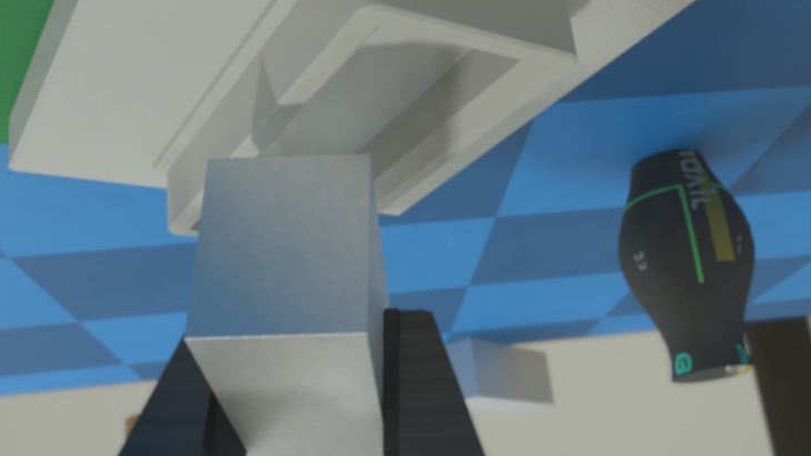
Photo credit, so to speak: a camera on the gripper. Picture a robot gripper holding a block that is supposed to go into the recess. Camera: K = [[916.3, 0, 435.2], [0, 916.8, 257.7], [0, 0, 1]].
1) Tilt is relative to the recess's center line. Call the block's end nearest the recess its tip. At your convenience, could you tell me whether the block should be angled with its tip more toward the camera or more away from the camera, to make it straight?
Toward
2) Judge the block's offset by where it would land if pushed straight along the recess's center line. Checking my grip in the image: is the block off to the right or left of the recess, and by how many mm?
Left, 4.7 mm
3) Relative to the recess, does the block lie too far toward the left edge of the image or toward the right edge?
It lies too far toward the left edge.
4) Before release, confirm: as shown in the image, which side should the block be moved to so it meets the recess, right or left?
Right
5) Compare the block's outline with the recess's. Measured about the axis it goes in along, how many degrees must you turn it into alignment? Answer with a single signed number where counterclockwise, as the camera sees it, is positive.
-33 degrees
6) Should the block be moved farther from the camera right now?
No
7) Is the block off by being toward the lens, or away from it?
Away from the lens, 7.0 mm.
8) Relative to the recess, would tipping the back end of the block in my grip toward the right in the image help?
Yes
